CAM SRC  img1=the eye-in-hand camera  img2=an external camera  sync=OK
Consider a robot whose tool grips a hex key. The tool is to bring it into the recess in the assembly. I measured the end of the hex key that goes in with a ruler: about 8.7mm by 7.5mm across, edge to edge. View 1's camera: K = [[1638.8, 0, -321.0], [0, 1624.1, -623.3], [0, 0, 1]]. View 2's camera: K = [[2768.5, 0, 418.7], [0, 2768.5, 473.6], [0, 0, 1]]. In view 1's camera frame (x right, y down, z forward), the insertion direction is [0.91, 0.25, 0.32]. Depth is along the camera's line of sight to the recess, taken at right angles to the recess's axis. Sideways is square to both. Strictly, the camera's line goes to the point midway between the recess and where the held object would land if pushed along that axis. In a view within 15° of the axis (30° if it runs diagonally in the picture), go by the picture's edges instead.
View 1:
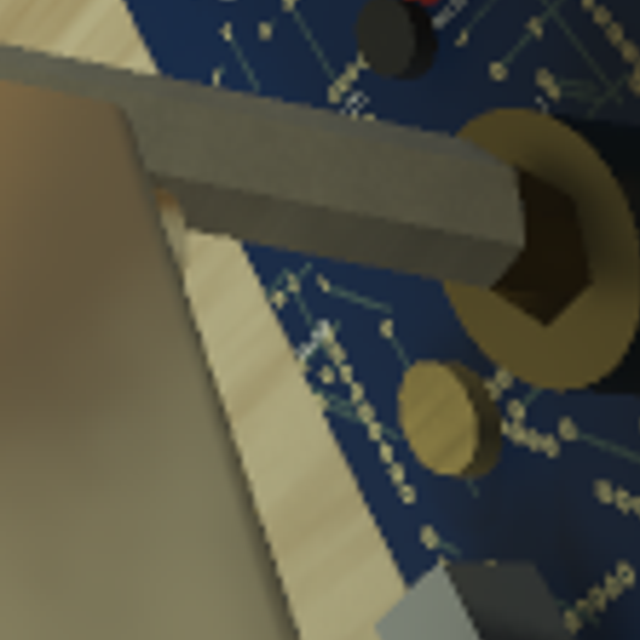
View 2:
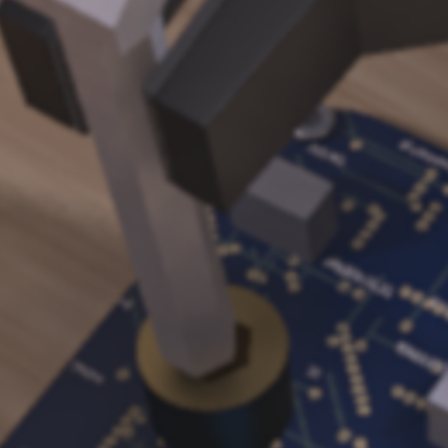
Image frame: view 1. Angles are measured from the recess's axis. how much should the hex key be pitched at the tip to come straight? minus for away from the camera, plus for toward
-10°
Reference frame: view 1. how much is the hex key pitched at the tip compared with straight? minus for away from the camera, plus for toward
+10°
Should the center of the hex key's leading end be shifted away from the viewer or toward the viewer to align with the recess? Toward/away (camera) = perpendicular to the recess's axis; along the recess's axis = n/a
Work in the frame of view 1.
Toward
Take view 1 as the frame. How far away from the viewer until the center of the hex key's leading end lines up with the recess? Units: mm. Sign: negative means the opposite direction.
-0.7
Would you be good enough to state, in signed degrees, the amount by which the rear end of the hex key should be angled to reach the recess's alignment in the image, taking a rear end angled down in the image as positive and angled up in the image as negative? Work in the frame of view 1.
+4°
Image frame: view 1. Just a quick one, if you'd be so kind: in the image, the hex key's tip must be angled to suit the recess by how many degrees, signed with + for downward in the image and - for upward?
-4°
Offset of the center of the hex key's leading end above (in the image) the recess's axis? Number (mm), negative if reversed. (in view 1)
1.4
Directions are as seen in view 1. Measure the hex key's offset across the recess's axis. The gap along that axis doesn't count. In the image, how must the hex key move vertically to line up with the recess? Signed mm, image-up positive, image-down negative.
-1.4 mm
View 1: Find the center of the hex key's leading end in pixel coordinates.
[487, 214]
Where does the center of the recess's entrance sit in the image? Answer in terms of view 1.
[529, 243]
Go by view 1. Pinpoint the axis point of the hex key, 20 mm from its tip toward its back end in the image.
[202, 157]
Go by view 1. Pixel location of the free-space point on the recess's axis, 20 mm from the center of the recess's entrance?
[280, 216]
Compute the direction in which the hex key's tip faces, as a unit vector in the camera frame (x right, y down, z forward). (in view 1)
[0.96, 0.25, 0.14]
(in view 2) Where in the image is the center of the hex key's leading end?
[199, 341]
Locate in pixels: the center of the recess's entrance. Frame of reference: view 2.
[212, 346]
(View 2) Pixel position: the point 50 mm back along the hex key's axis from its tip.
[136, 116]
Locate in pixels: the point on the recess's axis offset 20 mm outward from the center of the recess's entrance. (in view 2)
[193, 234]
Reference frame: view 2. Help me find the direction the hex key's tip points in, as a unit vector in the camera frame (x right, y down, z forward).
[0.04, 0.35, 0.94]
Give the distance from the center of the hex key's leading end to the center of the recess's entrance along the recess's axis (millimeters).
2.6 mm
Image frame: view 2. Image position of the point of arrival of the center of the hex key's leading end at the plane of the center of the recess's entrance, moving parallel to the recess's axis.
[201, 355]
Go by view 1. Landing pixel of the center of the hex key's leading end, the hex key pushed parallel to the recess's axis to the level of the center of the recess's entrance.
[518, 218]
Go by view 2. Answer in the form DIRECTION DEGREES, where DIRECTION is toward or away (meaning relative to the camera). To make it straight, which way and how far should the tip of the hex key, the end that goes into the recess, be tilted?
toward 10
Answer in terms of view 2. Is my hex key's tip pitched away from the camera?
Yes.
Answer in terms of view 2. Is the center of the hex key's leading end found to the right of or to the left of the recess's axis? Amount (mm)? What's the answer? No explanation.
Left, 1.3 mm
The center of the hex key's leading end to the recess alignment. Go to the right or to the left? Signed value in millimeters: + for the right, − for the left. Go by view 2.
1.3
